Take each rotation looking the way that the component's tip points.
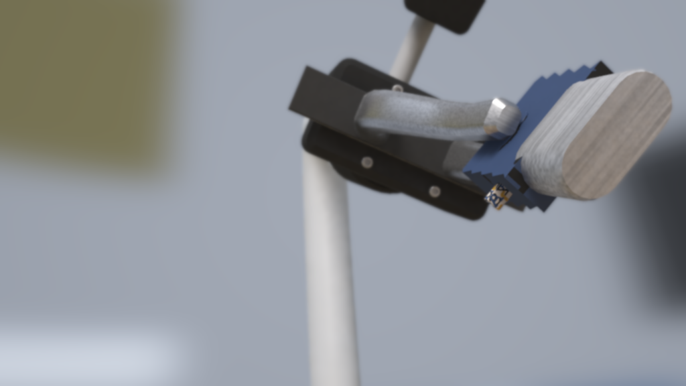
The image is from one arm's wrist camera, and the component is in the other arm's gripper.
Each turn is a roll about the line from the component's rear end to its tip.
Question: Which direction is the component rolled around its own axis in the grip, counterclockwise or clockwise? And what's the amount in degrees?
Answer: 17° counterclockwise
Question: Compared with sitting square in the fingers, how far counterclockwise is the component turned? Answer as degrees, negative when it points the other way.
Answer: 17
